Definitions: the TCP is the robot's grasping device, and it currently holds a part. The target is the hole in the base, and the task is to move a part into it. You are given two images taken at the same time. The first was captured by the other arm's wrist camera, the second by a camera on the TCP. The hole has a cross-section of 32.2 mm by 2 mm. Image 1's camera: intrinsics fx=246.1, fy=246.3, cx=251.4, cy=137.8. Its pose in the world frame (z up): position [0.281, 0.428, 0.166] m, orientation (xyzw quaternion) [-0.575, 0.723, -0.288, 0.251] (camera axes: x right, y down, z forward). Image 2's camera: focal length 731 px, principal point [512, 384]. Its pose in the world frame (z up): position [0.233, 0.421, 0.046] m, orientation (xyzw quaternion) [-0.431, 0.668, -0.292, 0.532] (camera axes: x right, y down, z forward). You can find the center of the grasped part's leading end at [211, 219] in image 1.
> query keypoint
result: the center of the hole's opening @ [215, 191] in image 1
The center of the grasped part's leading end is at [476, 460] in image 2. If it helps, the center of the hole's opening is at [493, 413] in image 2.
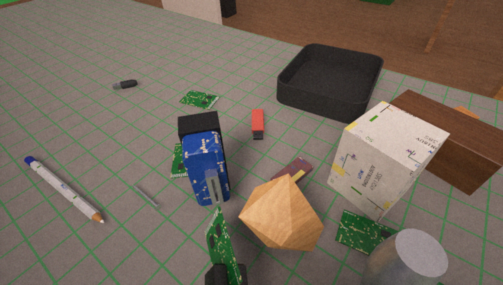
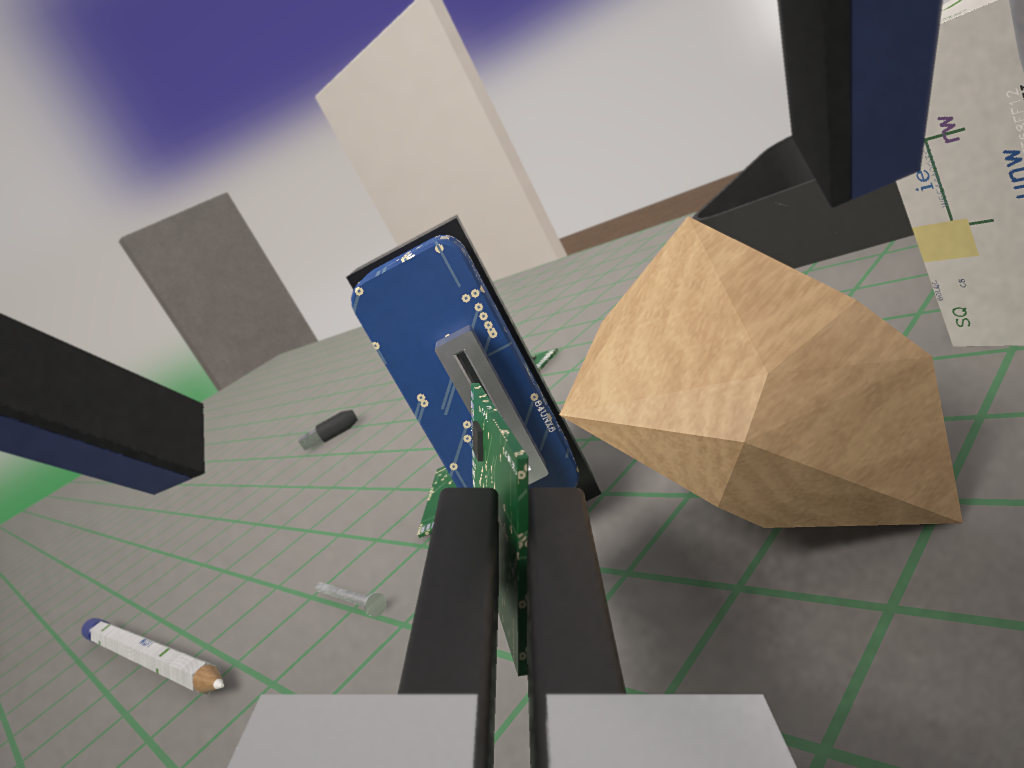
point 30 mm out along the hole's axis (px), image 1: [219, 226]
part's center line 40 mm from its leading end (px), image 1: [226, 275]
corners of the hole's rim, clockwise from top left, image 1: [211, 180], [213, 179], [219, 201], [216, 202]
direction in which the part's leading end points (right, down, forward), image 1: [-0.34, -0.65, 0.68]
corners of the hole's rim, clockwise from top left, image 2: [456, 355], [463, 351], [528, 468], [521, 472]
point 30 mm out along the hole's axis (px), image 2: [499, 460]
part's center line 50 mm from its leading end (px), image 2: [522, 568]
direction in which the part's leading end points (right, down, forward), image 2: [-0.17, -0.19, 0.97]
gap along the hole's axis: 23.0 mm
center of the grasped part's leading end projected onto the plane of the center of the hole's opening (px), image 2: [474, 423]
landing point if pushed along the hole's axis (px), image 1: [209, 192]
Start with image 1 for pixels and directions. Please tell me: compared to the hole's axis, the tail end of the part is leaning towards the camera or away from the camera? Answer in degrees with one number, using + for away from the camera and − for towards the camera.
-1
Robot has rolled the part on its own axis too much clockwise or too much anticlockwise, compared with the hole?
clockwise
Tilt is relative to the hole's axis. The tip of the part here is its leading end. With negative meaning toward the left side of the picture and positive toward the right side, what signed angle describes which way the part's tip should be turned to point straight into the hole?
+7°
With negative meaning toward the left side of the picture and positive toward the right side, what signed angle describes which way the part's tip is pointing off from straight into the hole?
-7°
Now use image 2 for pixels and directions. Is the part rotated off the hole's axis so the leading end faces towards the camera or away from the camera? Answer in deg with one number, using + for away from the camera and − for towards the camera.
+3
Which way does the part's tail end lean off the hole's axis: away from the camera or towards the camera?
towards
